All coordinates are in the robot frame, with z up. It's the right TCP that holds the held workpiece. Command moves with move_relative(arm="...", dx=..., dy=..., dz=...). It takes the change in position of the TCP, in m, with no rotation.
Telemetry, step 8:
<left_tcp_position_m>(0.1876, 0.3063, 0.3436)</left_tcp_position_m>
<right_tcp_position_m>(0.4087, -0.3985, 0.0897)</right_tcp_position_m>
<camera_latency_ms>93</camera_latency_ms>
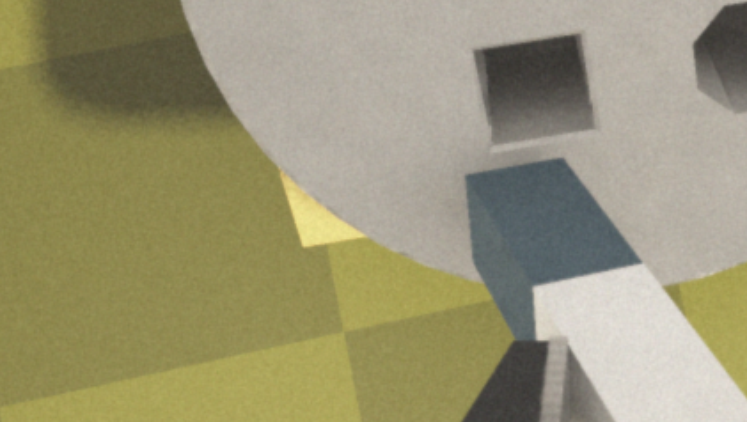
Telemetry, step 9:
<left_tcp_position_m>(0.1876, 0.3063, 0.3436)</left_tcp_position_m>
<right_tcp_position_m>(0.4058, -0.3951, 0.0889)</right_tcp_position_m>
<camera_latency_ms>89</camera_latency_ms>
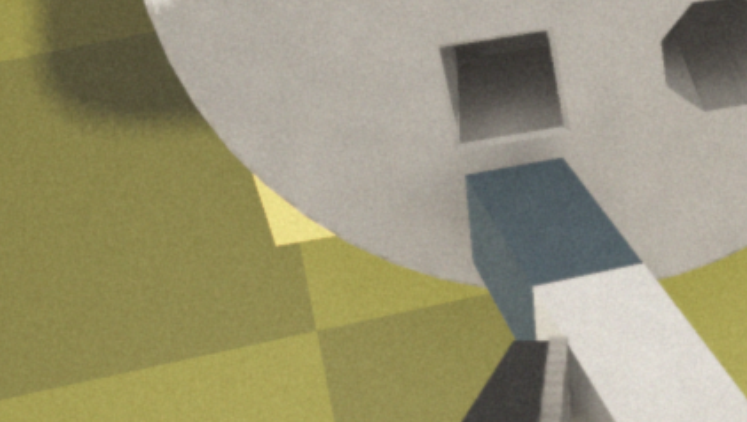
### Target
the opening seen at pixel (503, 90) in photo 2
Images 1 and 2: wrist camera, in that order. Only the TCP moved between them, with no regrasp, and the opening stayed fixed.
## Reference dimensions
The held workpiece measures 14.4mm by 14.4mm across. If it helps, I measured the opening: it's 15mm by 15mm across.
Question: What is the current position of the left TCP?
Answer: (0.1876, 0.3063, 0.3436)
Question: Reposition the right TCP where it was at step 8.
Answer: move_relative(arm="right", dx=0.0029, dy=-0.0034, dz=0.0008)
